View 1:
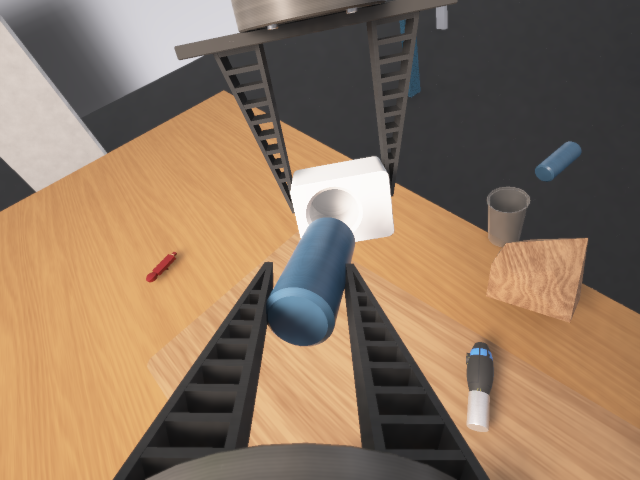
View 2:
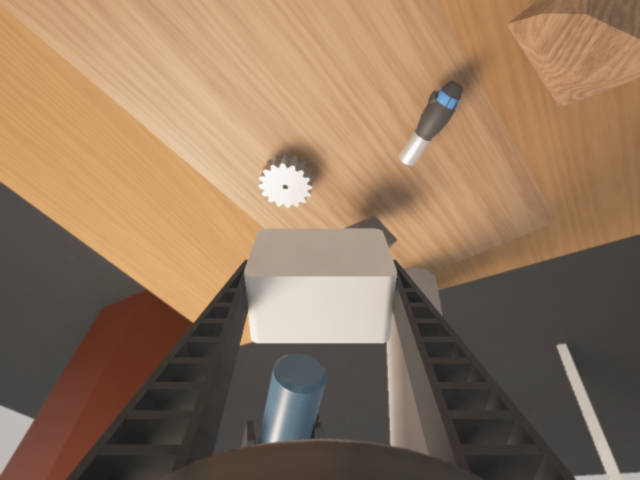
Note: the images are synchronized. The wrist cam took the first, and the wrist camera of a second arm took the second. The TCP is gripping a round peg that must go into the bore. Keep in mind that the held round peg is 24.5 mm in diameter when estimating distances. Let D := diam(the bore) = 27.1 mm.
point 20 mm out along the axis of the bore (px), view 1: [336, 229]
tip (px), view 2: [301, 369]

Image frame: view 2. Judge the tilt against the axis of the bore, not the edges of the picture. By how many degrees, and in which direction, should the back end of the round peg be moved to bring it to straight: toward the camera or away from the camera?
2°, away from the camera

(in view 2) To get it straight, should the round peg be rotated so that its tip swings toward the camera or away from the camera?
Toward the camera
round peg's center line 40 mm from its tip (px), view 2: [285, 431]
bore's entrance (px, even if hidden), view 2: [307, 311]
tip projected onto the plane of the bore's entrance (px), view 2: [299, 313]
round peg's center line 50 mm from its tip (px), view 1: [305, 301]
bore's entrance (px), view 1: [334, 213]

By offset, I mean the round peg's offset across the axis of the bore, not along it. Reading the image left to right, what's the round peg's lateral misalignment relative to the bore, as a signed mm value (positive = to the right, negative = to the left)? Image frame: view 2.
-3.5 mm

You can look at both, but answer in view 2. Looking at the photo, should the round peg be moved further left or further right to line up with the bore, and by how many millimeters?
Further right, 3.5 mm
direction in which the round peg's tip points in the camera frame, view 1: [0.20, -0.44, 0.88]
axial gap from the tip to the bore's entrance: 30.9 mm
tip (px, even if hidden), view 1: [329, 239]
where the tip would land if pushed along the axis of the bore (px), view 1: [327, 213]

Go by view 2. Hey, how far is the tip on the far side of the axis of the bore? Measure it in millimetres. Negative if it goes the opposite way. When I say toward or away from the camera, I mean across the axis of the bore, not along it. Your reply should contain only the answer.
-0.7

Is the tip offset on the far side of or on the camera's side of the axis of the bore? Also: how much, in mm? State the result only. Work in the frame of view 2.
camera's side, 0.7 mm
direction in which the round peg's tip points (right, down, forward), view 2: [0.20, -0.90, -0.39]

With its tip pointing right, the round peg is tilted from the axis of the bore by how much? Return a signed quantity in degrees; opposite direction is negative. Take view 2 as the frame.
12

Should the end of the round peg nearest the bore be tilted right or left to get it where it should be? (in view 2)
left
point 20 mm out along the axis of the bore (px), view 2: [308, 349]
